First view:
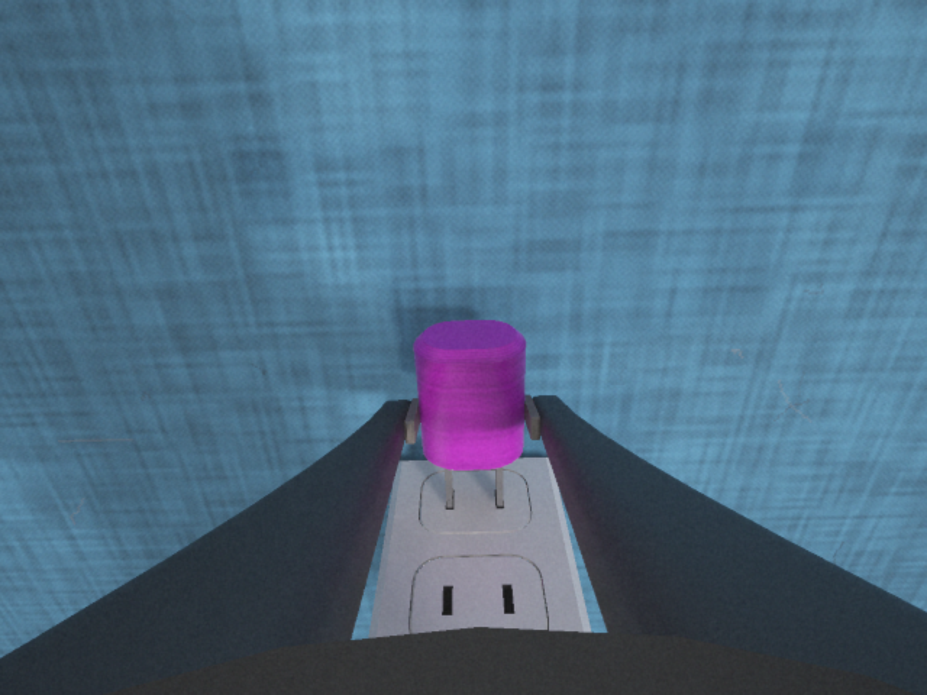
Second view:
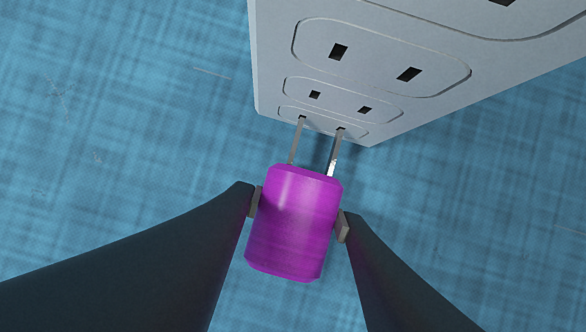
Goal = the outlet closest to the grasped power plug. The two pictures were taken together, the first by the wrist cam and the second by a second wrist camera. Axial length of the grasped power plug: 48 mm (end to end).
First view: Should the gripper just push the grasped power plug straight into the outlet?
Yes. It's lined up and straight, so push it straight in.
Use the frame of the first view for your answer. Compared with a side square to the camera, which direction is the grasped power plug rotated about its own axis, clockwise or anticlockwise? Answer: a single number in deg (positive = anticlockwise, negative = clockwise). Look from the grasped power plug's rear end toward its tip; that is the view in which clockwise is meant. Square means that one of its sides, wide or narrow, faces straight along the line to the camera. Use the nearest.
0
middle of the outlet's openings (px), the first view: (474, 499)
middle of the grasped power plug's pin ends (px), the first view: (474, 498)
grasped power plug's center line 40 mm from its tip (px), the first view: (470, 364)
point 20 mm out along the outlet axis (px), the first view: (473, 437)
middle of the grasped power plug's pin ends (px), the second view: (321, 123)
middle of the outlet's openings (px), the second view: (321, 123)
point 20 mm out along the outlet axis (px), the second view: (304, 184)
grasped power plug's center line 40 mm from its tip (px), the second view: (286, 248)
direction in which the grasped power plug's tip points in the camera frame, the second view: [0.27, -0.96, 0.08]
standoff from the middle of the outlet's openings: 0 mm
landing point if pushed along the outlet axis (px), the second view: (321, 123)
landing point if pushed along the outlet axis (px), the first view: (474, 499)
